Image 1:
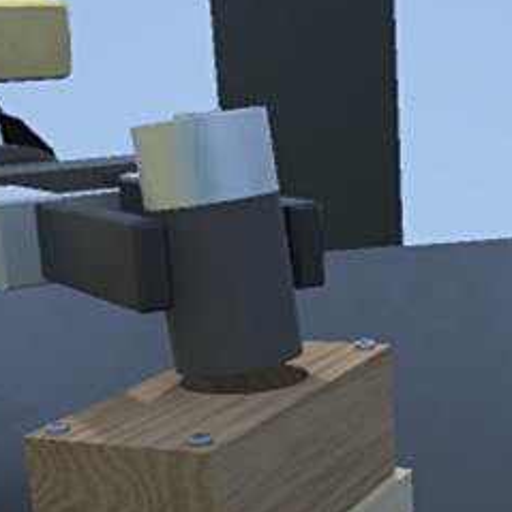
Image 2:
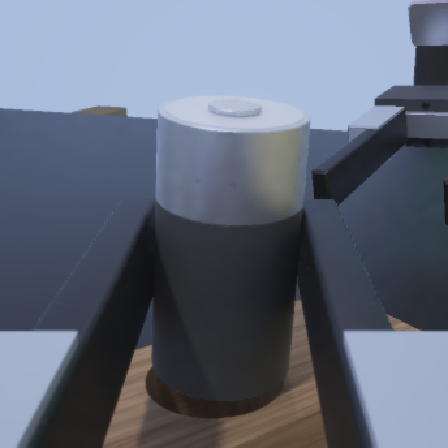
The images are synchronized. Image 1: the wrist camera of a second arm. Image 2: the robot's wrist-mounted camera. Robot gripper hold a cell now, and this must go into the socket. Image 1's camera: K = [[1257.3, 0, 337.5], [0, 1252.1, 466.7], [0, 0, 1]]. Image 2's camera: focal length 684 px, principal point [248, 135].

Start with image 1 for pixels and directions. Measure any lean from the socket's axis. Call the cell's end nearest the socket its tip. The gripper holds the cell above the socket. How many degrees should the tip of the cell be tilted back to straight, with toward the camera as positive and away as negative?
-3°

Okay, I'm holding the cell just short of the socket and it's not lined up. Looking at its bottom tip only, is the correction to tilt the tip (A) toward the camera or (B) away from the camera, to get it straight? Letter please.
B

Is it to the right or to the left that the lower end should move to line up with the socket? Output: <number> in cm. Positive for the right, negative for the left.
+0.08

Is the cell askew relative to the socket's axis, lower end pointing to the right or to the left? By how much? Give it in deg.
5° right

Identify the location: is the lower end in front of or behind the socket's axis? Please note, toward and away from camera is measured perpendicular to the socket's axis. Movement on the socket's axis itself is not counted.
In front

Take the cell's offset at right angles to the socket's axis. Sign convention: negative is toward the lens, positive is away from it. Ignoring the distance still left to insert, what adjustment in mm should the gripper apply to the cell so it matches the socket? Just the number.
1.2
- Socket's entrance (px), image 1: [244, 378]
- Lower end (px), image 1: [240, 362]
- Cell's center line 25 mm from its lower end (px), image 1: [223, 264]
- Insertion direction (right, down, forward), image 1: [0.05, 0.95, 0.31]
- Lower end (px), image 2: [220, 358]
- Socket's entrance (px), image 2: [215, 377]
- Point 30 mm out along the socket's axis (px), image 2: [214, 258]
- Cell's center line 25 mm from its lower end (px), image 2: [226, 263]
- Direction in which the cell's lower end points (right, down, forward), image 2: [-0.06, 0.96, 0.26]
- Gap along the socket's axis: 0.45 cm
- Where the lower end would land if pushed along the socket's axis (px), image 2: [220, 375]
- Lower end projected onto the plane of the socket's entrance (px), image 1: [241, 379]
